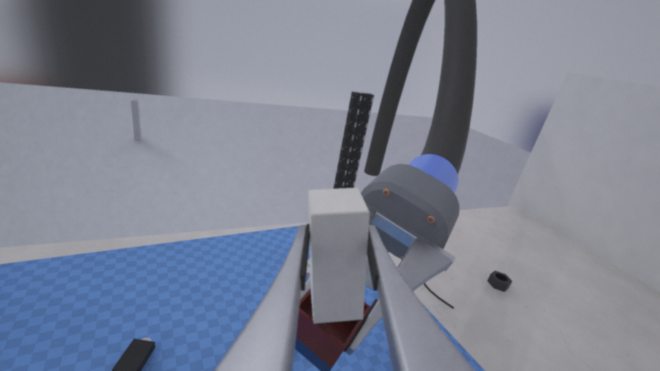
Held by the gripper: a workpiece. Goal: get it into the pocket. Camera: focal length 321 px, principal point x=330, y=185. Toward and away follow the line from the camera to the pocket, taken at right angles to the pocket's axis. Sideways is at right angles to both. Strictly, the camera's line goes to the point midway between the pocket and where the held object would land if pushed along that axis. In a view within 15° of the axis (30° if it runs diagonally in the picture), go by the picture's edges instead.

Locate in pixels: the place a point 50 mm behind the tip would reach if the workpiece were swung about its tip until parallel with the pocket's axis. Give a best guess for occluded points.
x=380, y=222
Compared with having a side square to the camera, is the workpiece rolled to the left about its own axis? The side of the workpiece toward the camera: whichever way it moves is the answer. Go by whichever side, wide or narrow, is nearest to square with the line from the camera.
no
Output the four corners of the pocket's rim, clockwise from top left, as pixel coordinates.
x=326, y=275, x=367, y=306, x=344, y=343, x=297, y=306
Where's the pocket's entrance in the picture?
x=334, y=306
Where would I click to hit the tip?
x=335, y=303
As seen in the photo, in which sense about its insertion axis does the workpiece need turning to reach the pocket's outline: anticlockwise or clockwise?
clockwise
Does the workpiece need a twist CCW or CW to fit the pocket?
It needs a 36° twist CW.
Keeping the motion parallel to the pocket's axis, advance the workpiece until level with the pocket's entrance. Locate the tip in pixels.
x=331, y=311
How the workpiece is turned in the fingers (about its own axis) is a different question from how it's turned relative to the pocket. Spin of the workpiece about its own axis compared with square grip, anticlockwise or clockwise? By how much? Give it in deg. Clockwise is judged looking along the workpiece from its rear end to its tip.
anticlockwise, 6°
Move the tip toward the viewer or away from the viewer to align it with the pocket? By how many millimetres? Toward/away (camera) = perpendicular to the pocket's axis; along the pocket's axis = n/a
away, 3.2 mm
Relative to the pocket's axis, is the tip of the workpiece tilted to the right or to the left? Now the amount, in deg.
right, 21°
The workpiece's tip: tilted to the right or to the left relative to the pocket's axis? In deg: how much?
right, 21°
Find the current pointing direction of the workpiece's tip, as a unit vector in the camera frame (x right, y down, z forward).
[0.00, 0.92, 0.40]
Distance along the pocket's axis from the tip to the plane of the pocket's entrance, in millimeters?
5.6 mm
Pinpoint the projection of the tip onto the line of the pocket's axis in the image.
x=338, y=299
